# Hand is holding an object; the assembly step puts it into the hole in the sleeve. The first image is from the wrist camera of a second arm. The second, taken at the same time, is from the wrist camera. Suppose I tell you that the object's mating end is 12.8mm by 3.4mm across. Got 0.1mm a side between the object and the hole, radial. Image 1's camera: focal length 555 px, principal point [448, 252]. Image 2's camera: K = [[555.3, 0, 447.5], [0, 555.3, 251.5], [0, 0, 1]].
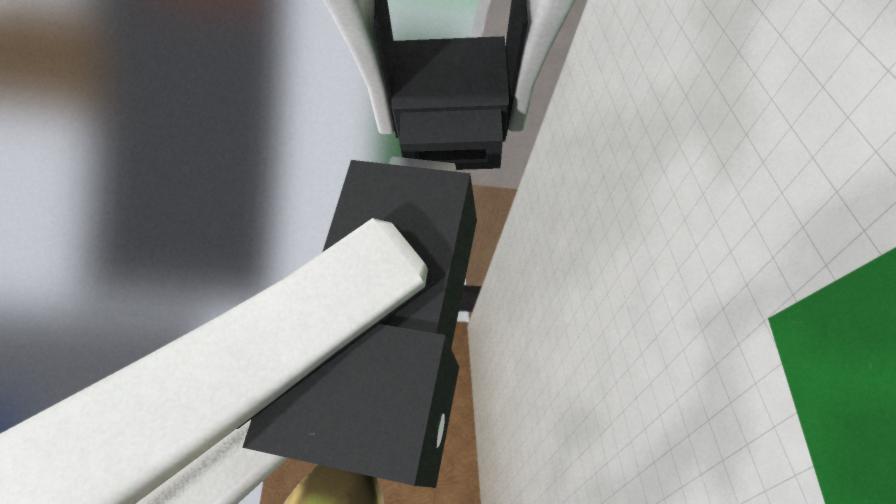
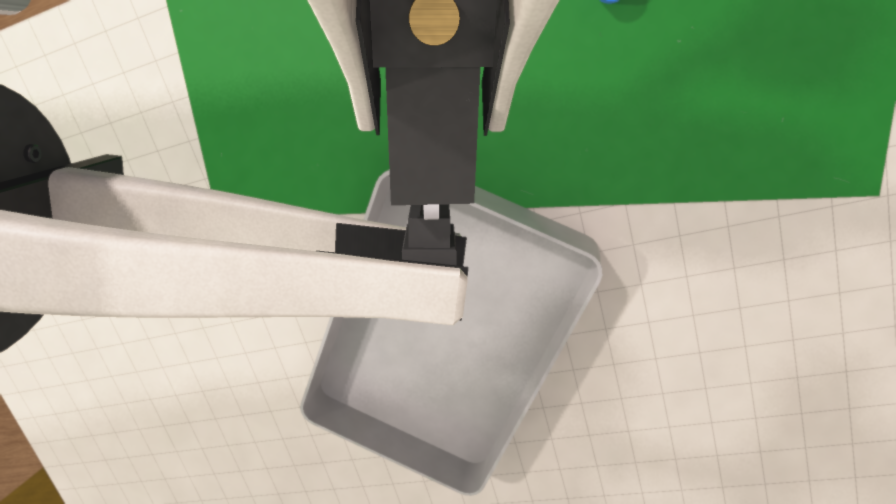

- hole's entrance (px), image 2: [429, 207]
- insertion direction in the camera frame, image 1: [-0.01, -0.92, 0.39]
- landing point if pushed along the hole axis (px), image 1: [424, 158]
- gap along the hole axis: 1.4 mm
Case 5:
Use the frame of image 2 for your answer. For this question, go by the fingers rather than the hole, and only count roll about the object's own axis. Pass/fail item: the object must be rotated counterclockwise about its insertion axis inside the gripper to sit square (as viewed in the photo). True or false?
False
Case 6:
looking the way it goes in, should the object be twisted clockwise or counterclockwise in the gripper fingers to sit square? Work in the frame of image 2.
clockwise
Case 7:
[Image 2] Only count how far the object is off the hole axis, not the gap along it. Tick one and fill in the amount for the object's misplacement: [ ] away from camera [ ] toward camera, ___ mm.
Toward camera, 5.3 mm
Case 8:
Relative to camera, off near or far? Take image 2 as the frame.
Near
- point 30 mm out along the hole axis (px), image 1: [454, 305]
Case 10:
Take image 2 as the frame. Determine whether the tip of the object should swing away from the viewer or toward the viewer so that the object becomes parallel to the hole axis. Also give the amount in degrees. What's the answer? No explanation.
toward, 12°
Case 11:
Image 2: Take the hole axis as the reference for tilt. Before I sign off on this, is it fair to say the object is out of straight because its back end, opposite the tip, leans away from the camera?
No
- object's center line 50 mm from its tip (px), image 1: [357, 430]
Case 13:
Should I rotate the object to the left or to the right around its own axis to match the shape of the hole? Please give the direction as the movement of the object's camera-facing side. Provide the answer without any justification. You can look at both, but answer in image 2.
left
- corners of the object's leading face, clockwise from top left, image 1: [392, 156], [454, 163], [456, 172], [396, 165]
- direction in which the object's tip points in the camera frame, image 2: [-0.02, 0.85, 0.52]
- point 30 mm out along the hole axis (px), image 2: [429, 80]
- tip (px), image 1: [424, 164]
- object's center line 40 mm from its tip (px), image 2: [429, 27]
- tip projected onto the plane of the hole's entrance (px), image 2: [429, 213]
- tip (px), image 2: [429, 207]
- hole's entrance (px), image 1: [451, 156]
